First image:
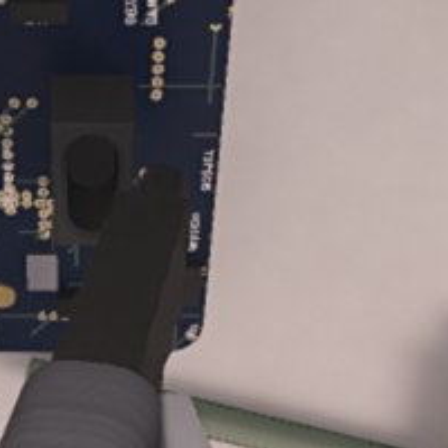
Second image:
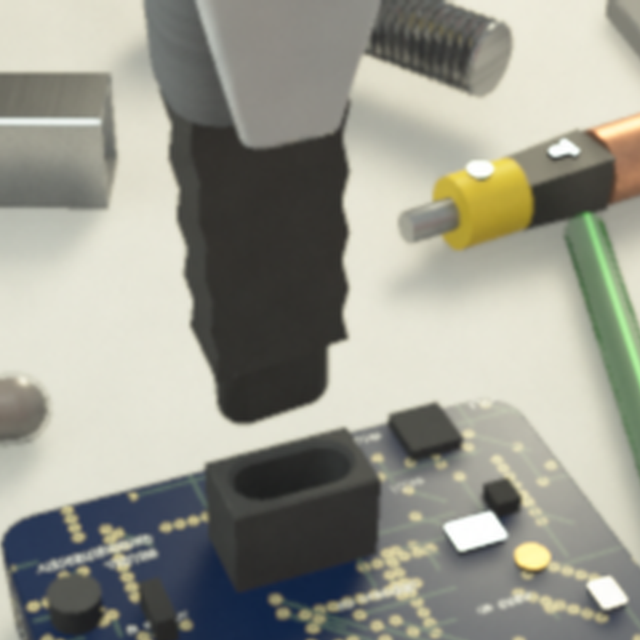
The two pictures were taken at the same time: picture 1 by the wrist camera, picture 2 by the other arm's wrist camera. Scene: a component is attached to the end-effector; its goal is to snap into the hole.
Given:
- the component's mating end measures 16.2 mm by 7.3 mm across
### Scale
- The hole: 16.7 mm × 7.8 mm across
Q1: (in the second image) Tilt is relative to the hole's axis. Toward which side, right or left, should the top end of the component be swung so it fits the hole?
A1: right
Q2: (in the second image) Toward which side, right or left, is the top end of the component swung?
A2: left
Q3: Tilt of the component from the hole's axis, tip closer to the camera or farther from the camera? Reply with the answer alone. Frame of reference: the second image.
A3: Farther
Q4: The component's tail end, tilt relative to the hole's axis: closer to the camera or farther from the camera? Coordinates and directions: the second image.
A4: Closer
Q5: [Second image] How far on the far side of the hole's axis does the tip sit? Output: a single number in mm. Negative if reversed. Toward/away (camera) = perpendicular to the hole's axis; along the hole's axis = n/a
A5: 10
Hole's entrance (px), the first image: [92, 188]
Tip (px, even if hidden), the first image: [162, 211]
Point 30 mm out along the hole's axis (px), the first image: [94, 310]
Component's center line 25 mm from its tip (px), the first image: [135, 296]
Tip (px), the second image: [273, 396]
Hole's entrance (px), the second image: [292, 469]
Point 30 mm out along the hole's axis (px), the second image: [292, 285]
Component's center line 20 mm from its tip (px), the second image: [266, 298]
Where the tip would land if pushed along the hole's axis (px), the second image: [273, 421]
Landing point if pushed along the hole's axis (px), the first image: [161, 195]
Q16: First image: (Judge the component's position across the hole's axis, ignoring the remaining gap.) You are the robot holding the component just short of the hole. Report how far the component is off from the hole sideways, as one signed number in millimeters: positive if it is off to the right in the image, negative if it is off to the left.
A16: +10 mm
